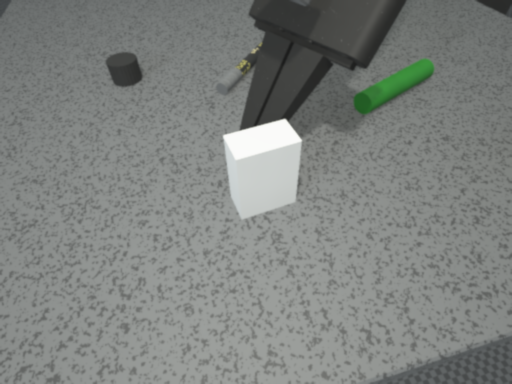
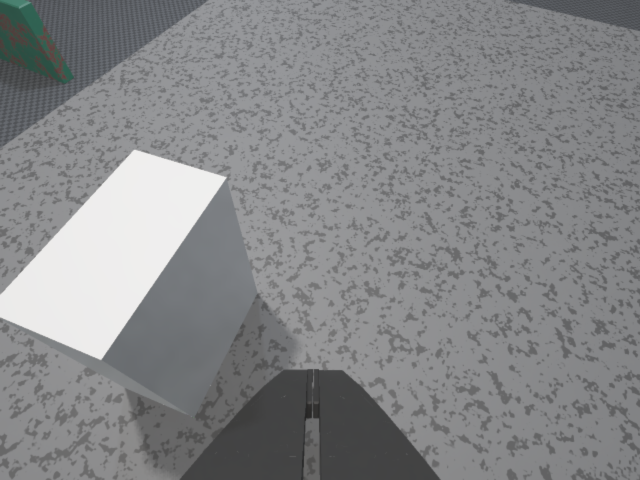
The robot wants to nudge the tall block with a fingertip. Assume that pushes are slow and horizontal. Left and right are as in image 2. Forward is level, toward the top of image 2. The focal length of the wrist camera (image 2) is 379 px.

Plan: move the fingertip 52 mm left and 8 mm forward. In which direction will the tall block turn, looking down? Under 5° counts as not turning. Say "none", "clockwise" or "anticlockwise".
clockwise
